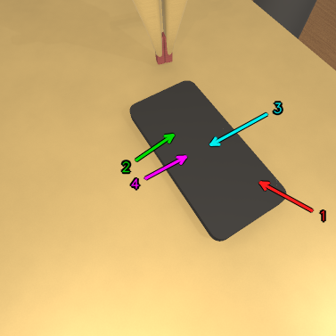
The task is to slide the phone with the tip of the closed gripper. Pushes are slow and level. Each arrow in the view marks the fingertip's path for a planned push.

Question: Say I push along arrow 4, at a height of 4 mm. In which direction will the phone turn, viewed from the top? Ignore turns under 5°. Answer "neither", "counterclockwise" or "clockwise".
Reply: neither
